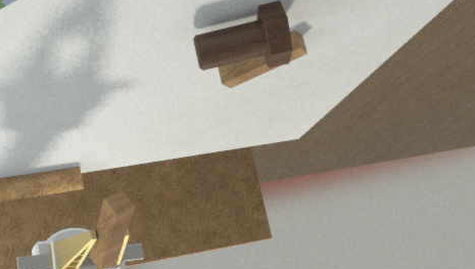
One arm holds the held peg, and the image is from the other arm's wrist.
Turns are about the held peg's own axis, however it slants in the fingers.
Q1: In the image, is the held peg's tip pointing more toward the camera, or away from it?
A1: toward
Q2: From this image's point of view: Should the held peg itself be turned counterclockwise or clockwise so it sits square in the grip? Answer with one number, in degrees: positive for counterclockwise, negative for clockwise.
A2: -23
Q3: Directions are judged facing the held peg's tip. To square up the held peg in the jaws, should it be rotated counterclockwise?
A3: no
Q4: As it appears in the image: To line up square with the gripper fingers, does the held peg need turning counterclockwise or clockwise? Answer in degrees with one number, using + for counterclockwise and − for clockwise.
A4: -23
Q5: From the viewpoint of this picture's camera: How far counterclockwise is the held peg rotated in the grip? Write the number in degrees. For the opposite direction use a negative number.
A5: 23
